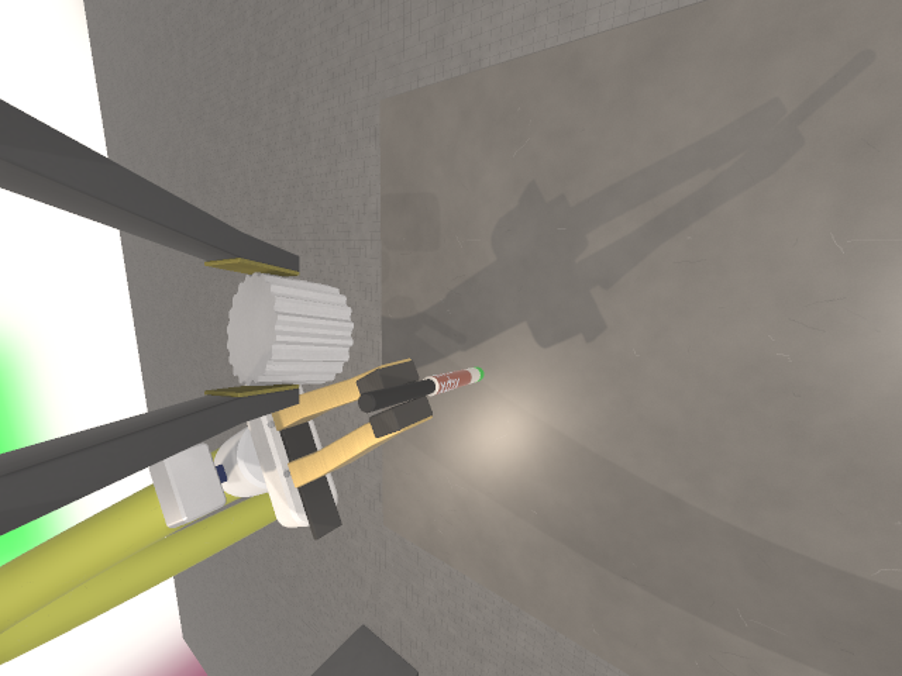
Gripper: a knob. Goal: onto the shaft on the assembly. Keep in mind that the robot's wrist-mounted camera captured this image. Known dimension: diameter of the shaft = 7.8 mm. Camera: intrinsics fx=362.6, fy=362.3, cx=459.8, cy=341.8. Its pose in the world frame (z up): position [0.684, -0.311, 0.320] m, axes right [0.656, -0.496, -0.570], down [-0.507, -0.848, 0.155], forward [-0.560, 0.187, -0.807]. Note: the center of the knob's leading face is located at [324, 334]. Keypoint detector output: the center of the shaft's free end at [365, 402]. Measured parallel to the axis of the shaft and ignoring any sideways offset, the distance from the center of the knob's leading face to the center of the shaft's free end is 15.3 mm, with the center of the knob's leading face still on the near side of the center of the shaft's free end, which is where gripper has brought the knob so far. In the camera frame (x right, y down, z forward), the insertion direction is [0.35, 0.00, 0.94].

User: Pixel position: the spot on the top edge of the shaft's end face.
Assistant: [364, 394]
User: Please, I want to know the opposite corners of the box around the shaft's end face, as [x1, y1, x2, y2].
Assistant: [358, 394, 372, 411]
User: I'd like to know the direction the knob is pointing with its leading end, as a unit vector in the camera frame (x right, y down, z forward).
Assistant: [0.61, 0.06, 0.79]
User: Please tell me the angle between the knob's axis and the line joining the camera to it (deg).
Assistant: 58
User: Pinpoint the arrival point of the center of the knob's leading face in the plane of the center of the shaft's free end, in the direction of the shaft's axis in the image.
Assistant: [352, 335]
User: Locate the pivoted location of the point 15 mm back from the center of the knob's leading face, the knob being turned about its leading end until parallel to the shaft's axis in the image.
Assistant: [289, 333]
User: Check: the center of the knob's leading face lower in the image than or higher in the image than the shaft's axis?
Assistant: higher
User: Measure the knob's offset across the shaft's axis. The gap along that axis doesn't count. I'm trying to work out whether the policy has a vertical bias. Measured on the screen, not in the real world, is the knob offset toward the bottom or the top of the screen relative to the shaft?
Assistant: Top
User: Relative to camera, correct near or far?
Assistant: Near
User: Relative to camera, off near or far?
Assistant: Far
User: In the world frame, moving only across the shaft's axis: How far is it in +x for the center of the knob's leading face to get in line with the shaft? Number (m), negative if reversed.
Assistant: -0.0079
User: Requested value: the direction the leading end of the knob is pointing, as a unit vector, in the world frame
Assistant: [-0.07, -0.20, -0.98]
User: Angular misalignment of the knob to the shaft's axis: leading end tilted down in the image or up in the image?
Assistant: down
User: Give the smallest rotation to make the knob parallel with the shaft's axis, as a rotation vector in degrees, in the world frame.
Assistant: [11, 13, -3]
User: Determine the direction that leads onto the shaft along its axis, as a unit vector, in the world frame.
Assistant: [-0.30, 0.00, -0.95]
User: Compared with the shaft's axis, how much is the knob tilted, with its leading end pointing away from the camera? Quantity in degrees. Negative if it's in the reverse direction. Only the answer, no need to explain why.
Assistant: -17
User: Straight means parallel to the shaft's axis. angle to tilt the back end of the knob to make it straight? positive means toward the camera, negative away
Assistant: +17°
